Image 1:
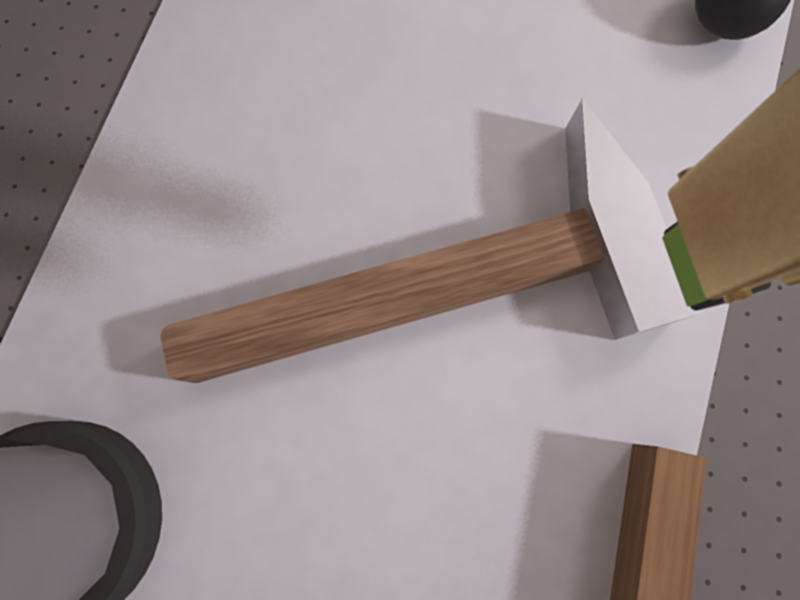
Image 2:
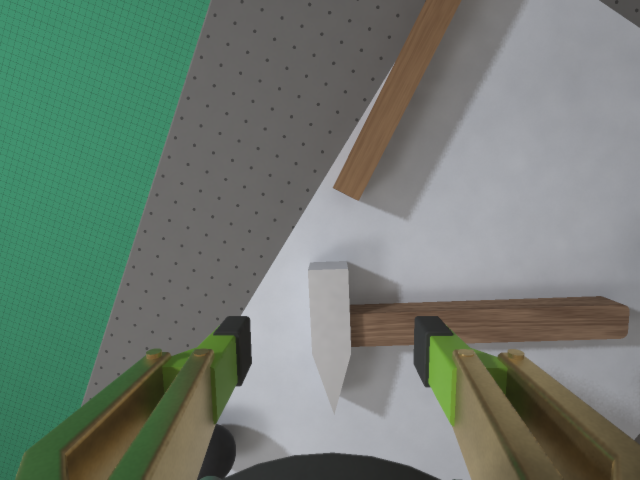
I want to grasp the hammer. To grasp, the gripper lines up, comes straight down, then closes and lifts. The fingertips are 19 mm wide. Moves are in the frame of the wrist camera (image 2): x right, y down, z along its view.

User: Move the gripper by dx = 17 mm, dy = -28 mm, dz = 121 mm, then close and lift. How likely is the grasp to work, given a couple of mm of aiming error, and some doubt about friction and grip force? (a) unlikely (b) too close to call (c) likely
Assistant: b

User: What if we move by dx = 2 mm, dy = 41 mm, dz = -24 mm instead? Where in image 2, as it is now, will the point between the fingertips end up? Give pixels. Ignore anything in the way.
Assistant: [340, 478]

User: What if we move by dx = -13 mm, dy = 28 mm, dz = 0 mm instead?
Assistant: [299, 406]

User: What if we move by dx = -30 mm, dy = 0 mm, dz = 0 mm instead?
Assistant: [260, 340]

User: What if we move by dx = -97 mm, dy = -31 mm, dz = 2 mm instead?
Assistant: [104, 265]
